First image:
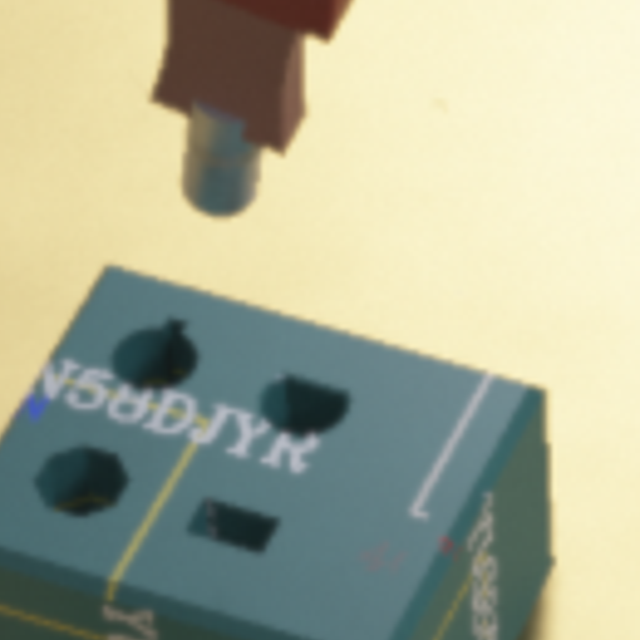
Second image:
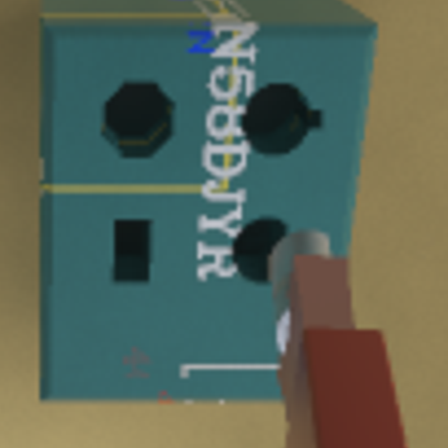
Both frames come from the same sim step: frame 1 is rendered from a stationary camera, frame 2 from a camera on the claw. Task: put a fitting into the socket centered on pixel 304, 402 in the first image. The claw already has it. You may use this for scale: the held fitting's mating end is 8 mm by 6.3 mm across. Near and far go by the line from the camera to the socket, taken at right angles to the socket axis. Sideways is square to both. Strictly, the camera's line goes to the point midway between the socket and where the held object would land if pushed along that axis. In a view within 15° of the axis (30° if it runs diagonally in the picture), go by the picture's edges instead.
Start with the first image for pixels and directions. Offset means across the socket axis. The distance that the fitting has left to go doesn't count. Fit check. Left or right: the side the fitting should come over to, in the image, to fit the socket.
Right

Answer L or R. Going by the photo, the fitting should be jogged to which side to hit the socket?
R

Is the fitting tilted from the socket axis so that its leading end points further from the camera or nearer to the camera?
Further

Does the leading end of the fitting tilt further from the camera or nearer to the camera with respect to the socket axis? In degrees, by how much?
9 deg further

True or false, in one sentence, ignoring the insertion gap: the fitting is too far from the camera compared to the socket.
True, it is too far from the camera.

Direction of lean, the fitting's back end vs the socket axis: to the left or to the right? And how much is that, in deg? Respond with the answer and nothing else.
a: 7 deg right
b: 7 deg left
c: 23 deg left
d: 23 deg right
a

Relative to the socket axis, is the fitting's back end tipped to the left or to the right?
Right

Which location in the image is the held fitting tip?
(219, 188)

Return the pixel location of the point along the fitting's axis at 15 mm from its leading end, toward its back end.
(228, 101)

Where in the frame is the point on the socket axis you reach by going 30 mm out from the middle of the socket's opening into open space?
(286, 203)

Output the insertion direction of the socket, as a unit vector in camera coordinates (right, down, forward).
[0.03, 0.61, 0.79]

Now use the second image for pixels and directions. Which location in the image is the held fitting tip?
(303, 260)

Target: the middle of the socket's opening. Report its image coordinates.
(264, 251)

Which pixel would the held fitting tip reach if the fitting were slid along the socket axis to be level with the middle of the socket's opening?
(265, 197)

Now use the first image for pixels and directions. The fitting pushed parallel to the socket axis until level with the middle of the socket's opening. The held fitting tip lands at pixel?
(238, 387)
